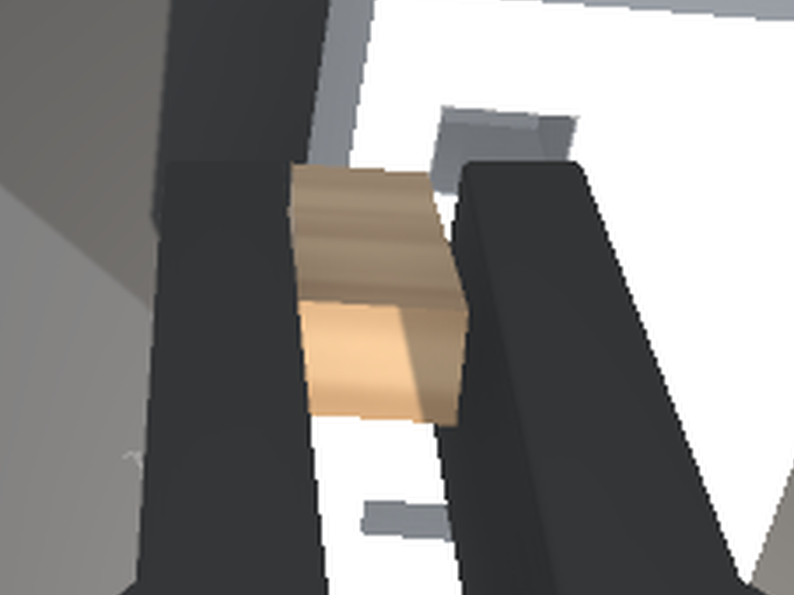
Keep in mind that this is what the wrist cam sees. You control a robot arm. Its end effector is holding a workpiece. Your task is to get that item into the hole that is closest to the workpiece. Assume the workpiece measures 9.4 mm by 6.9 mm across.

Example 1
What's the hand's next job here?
Tilt the workpiece's back end 2.0 deg to the left and 15.1 deg away from the viewer, pivoting on its tip. Turn it 2.6 deg clockwise, as seen from its back end. Move the workpiece 11.0 mm to the right and 4.5 mm away from the viewer. Then push it straight in.
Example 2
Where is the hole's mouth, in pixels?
[500, 155]
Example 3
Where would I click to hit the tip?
[355, 214]
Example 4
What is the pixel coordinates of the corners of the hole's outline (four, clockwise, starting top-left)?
[443, 107], [577, 118], [556, 202], [427, 191]
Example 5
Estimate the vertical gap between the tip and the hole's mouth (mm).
11.7 mm
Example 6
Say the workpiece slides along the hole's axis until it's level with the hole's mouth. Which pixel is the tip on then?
[348, 130]
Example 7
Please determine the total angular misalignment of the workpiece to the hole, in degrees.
15.3 deg
